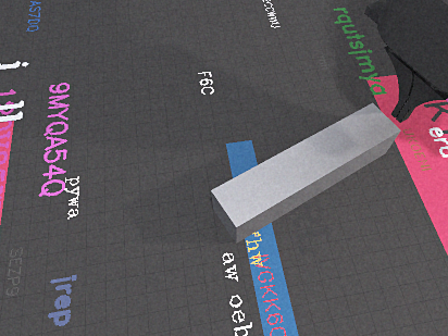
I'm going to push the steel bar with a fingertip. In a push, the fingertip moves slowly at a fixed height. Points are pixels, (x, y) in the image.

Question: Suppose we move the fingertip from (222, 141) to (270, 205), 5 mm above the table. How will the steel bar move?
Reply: It slides, and turns counterclockwise by about 25° (seen from above).
